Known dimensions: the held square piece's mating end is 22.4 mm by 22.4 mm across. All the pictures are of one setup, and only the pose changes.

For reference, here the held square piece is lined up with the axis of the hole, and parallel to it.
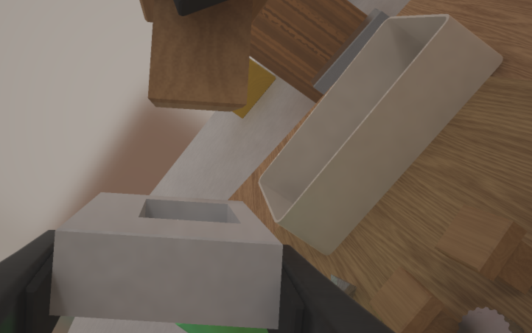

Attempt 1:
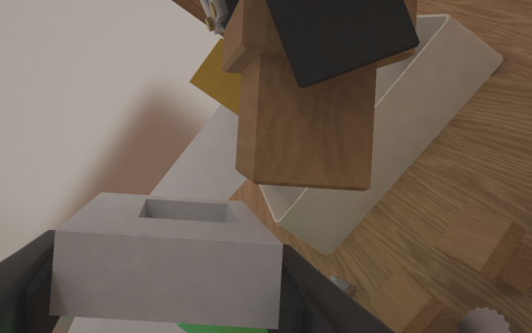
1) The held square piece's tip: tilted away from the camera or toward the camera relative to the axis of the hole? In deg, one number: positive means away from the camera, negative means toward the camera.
0.0
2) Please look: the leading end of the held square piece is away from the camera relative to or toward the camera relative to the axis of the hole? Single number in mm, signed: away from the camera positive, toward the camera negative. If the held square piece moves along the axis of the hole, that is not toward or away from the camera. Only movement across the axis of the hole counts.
-9.9
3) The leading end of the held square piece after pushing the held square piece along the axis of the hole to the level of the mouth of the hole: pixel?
(291, 229)
